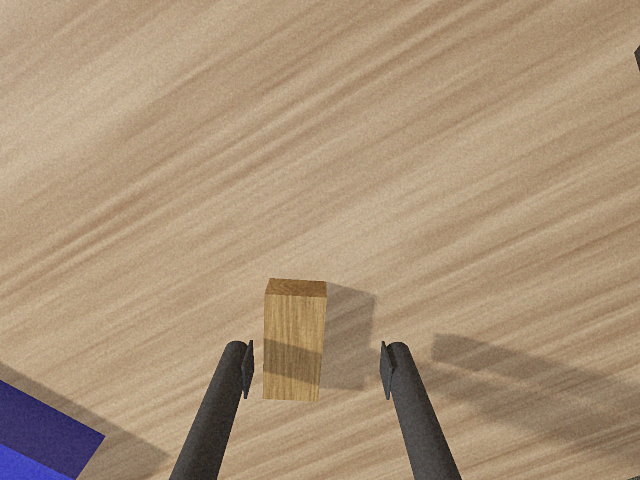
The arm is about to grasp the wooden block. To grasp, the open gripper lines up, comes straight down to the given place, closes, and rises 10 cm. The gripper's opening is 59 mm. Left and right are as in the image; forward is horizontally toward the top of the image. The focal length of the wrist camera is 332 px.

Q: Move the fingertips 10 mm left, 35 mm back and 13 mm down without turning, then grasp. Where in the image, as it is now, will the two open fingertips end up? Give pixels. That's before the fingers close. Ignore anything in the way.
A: (243, 393) and (352, 394)

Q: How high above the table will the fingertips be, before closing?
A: 7 mm

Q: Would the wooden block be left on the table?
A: No

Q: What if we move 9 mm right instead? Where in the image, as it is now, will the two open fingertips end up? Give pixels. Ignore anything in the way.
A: (273, 354) and (399, 355)

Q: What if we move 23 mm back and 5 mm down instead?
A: (258, 387) and (376, 387)

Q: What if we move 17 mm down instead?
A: (259, 333) and (374, 334)
